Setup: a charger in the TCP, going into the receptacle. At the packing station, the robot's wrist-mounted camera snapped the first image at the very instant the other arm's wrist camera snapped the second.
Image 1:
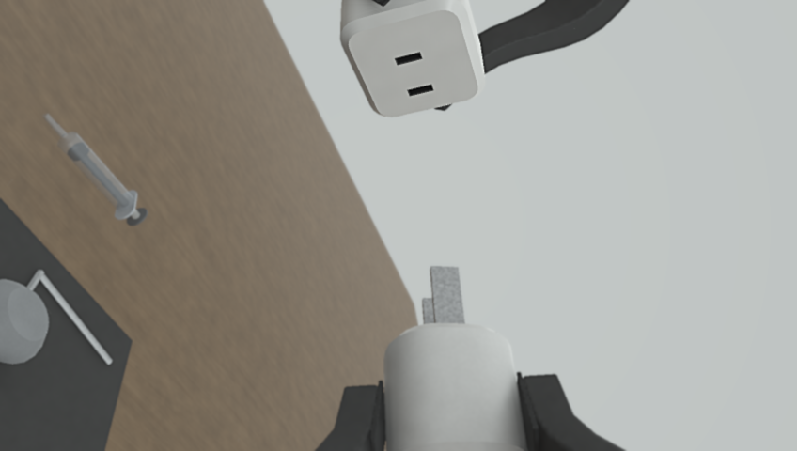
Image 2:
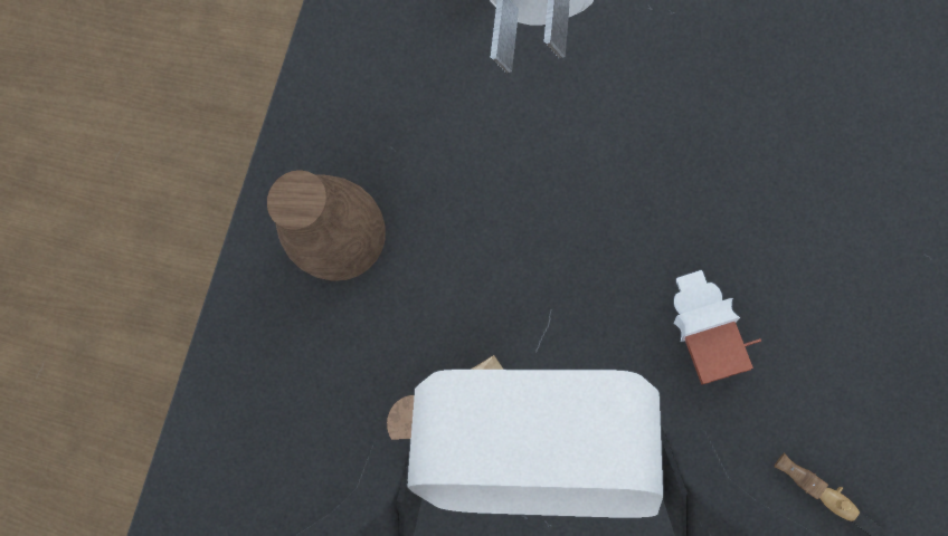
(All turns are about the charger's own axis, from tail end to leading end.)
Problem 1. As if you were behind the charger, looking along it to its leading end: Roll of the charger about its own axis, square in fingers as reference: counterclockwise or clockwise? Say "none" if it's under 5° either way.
Clockwise

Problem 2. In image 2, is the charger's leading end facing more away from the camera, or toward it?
Toward

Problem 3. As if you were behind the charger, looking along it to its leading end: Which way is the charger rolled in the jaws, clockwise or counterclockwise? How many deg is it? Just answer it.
12° clockwise

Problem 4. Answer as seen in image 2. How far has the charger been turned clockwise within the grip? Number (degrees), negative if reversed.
-12
